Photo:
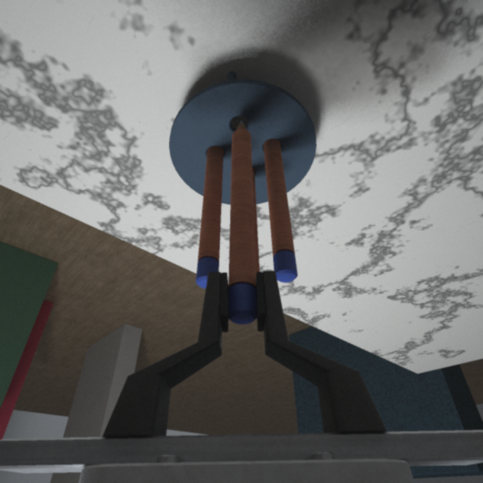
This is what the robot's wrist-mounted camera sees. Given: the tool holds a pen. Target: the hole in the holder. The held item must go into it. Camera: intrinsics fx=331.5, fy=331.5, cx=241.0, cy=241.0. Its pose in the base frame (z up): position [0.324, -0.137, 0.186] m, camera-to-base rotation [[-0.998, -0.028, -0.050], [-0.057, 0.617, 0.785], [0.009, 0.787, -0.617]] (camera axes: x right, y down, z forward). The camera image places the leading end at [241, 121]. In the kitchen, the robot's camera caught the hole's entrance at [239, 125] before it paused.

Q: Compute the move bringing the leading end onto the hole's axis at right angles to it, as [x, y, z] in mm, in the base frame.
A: [1.0, 3.3, 0.0]
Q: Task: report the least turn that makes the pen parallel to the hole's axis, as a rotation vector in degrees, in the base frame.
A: [0, 0, 0]
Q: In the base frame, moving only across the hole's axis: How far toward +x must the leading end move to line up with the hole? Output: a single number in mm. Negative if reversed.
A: 1
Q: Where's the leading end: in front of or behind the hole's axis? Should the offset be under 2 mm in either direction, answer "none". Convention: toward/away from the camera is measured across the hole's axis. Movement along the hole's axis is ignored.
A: in front
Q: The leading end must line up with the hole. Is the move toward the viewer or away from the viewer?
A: away
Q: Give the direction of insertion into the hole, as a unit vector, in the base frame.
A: [0.00, 0.00, -1.00]
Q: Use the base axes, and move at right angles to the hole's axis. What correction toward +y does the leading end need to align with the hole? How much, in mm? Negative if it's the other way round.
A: 3
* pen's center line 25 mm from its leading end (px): [241, 150]
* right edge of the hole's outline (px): [248, 125]
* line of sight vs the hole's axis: 33°
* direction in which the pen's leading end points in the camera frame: [0.00, -0.79, 0.62]
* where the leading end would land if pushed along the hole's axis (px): [241, 119]
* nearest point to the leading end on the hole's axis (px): [239, 127]
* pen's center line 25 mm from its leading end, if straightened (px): [242, 150]
